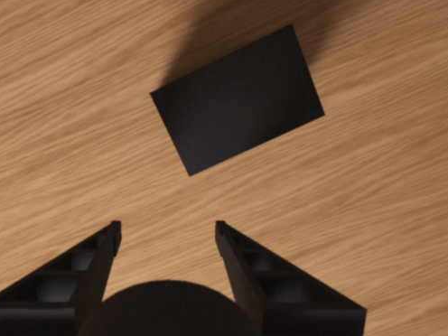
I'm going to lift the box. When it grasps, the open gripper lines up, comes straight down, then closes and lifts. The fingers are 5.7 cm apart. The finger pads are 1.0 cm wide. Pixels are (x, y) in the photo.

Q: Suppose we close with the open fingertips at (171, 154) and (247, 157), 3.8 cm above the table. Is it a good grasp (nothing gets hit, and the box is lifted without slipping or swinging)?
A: No
